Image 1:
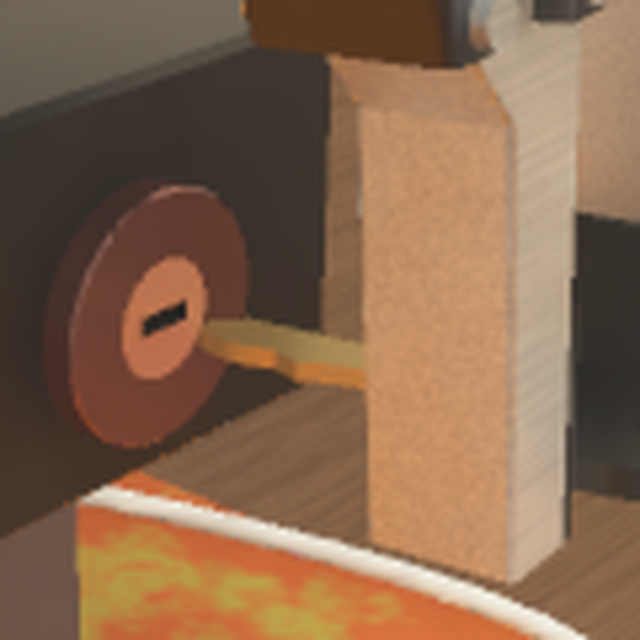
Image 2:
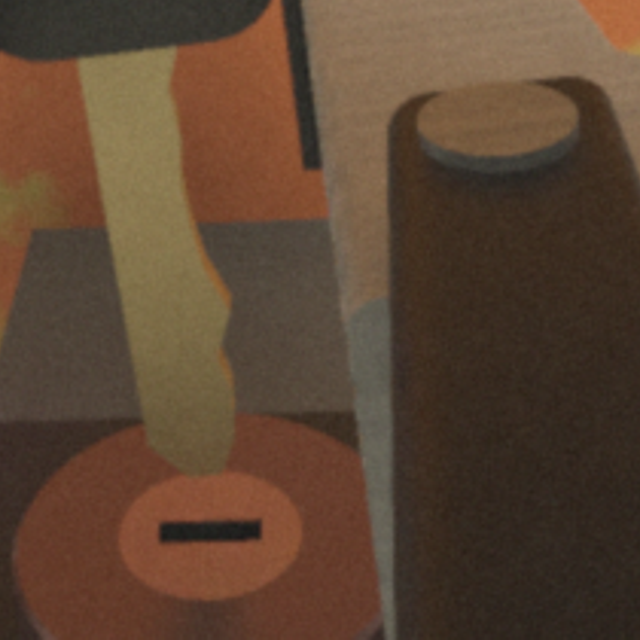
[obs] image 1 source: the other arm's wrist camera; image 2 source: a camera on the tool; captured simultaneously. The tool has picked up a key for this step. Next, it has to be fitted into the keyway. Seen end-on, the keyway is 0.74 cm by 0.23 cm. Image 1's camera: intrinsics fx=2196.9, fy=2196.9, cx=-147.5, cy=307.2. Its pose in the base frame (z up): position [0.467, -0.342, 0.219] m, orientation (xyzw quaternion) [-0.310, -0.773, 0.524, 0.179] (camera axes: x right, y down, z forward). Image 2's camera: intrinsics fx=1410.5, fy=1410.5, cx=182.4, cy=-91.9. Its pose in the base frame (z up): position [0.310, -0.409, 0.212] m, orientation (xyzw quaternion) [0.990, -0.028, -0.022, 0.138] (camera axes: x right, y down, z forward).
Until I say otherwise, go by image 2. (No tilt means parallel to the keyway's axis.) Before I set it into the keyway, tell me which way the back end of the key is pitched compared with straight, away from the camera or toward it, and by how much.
Toward the camera by 2.3°
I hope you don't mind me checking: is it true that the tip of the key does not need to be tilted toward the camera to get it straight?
No
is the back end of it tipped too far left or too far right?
left
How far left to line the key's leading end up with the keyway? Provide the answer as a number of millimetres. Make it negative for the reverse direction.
0.0
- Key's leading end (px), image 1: (205, 332)
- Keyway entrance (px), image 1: (164, 318)
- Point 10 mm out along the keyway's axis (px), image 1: (239, 344)
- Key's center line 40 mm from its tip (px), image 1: (571, 420)
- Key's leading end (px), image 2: (205, 466)
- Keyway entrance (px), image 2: (210, 531)
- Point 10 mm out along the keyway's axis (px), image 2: (202, 411)
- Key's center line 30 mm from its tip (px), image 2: (140, 82)
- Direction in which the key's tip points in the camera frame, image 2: [0.14, 0.94, 0.31]
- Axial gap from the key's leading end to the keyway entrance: 5.5 mm
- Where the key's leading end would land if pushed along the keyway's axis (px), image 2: (210, 531)
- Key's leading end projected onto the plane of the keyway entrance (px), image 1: (164, 318)
